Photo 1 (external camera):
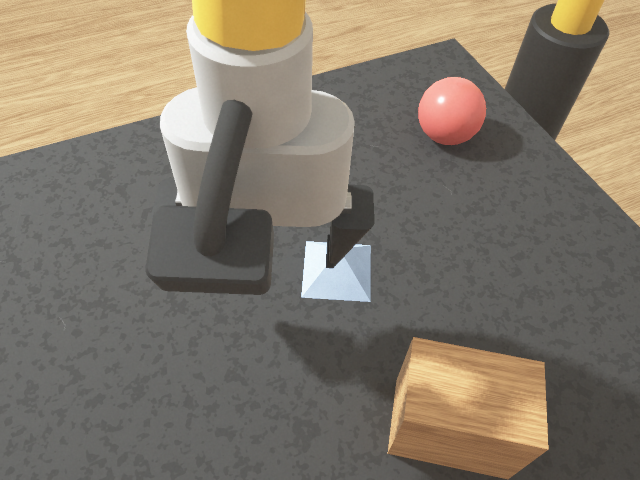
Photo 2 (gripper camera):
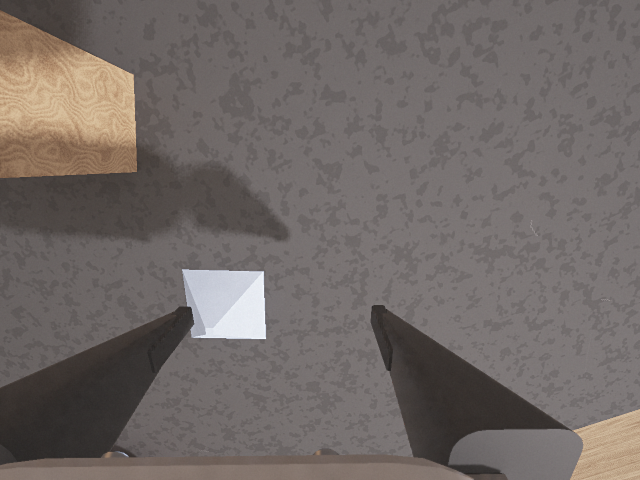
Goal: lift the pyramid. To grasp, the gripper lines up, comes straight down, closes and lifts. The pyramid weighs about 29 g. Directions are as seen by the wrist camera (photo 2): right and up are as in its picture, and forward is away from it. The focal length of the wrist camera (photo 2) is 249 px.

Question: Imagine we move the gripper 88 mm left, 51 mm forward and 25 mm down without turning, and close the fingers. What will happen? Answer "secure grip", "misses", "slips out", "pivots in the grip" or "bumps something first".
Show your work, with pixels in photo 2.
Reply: Open fingertips: [98, 329] and [219, 328]
Their height above the table: 20 mm
Way in: a finger hits the pyramid at [214, 331].
Answer: bumps something first
